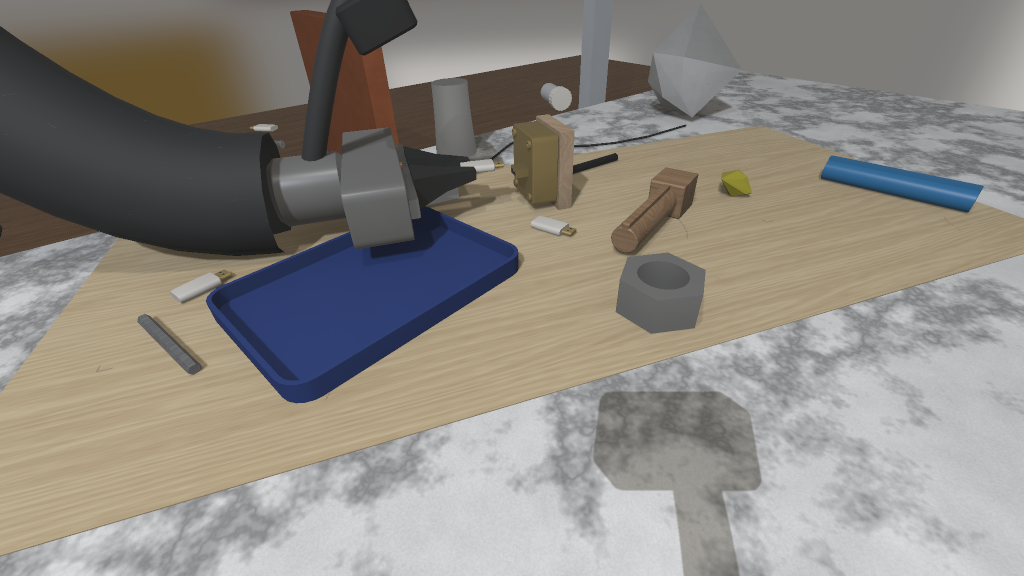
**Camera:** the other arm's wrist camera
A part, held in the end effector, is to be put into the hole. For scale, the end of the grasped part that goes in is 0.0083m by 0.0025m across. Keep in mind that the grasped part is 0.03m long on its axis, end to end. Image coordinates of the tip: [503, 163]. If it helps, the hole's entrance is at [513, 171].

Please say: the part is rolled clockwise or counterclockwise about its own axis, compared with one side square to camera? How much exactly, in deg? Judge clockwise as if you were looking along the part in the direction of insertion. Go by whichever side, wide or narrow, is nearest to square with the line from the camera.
Hard to tell from this view: somewhere between 54 degrees clockwise and 16 degrees clockwise. I'd look again from closer, or from another side.
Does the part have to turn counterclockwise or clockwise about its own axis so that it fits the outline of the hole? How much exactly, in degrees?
Unclear from this view: somewhere between 19 degrees clockwise and 20 degrees counterclockwise. A closer look or another angle would help.
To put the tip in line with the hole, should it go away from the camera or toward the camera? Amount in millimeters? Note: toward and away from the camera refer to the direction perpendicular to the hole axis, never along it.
Hard to tell from this view: probably between 4 mm toward and 7 mm away. I'd look again from closer, or from another side.
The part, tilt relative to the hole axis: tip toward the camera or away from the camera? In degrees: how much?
6 degrees toward
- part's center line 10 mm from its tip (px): [489, 165]
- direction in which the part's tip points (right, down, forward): [0.98, -0.15, 0.16]
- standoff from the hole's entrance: 6 mm
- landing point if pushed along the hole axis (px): [511, 162]
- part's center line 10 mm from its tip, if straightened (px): [489, 166]
